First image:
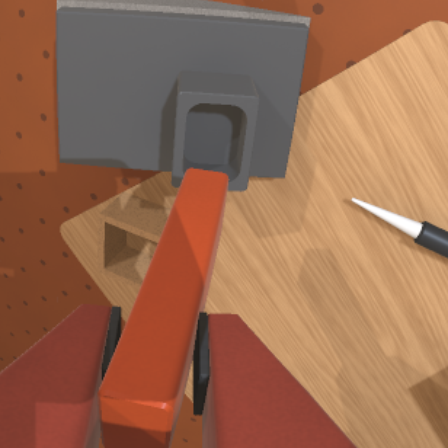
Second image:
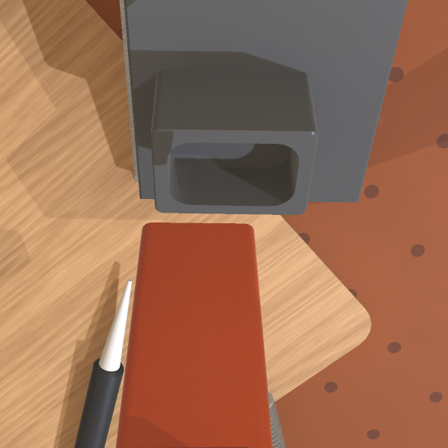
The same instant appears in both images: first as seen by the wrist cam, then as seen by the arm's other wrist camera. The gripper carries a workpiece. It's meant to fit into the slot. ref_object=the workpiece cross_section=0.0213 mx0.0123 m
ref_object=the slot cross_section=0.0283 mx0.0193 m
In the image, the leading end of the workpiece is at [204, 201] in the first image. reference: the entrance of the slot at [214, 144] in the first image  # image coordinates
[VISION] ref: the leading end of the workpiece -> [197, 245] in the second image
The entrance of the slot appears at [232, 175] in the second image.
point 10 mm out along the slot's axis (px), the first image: [215, 159]
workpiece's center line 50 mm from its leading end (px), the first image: [167, 327]
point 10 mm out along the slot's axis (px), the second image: [233, 209]
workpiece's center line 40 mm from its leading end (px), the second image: [194, 424]
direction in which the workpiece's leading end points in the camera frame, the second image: [0.01, -0.57, 0.82]
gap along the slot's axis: 22.2 mm
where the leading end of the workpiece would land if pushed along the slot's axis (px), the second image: [199, 165]
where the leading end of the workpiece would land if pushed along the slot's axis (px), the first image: [202, 163]

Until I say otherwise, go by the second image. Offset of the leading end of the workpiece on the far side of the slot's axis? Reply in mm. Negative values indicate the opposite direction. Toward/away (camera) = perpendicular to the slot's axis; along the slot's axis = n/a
-3.2

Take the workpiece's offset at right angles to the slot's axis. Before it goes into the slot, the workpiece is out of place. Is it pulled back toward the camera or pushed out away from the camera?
Pulled back

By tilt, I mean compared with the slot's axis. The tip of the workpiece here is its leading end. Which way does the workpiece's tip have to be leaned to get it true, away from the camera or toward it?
Toward

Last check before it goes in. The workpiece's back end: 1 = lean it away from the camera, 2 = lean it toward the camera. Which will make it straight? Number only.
1

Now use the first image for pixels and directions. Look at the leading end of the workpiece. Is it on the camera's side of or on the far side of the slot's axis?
far side
